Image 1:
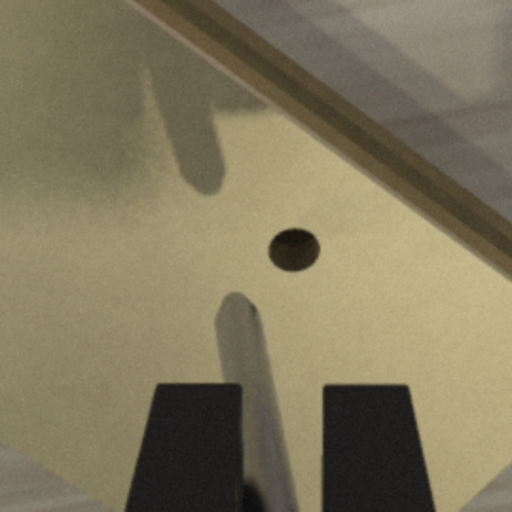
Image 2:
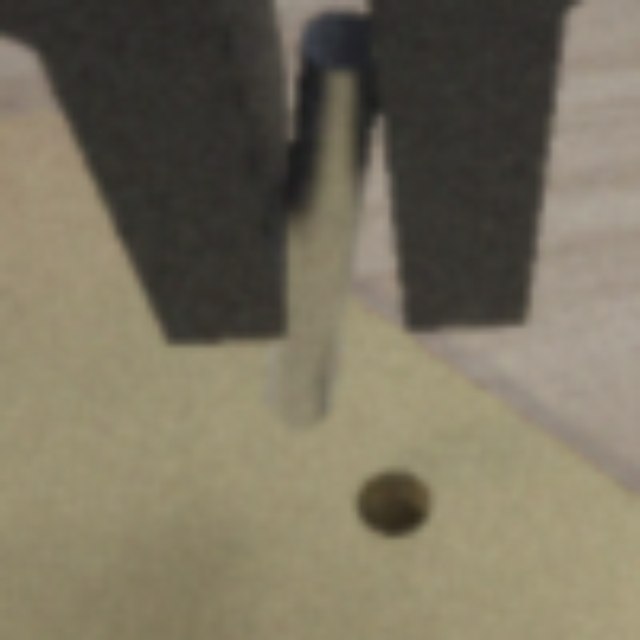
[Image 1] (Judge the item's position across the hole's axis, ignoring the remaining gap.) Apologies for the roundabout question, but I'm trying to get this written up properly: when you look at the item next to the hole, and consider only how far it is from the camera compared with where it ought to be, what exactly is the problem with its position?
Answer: It's too close to the camera

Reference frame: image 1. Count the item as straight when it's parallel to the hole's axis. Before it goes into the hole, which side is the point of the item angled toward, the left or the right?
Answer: It's angled toward the left.

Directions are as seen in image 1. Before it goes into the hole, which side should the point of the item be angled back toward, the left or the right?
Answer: It should be angled back toward the right.

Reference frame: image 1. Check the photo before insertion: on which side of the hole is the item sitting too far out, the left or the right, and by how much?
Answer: The left, 6.2 mm
